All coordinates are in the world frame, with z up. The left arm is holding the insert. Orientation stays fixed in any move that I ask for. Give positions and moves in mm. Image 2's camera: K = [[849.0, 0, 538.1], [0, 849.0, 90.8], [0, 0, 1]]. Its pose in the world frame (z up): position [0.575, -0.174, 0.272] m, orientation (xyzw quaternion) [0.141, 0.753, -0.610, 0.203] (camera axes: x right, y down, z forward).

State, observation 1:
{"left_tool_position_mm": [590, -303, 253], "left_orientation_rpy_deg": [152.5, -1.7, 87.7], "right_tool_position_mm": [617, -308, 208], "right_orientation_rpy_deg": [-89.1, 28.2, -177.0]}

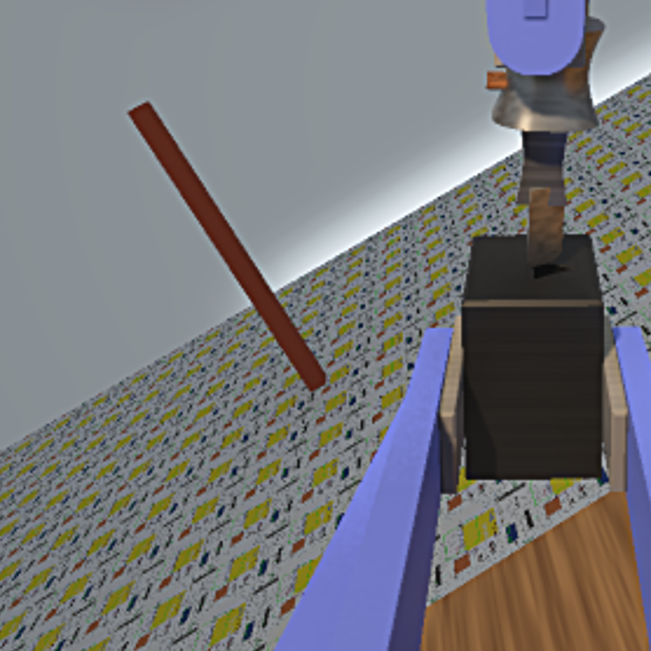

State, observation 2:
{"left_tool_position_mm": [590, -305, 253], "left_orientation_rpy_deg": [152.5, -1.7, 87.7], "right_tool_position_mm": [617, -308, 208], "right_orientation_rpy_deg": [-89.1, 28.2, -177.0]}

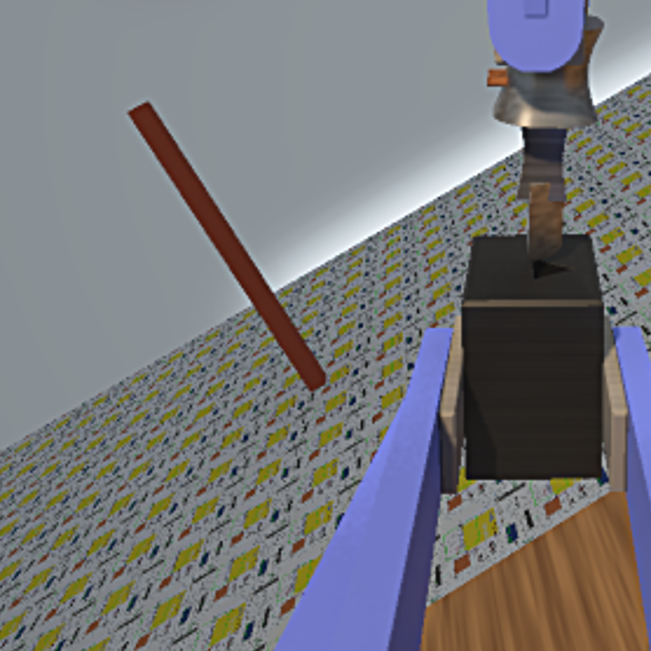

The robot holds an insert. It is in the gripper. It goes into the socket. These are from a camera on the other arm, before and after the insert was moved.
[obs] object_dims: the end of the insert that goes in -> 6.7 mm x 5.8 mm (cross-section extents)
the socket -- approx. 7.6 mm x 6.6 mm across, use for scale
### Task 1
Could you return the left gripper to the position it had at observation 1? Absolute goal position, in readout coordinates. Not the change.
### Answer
[590, -303, 253]
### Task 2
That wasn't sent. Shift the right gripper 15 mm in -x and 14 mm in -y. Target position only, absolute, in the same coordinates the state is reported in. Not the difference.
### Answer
[602, -322, 208]
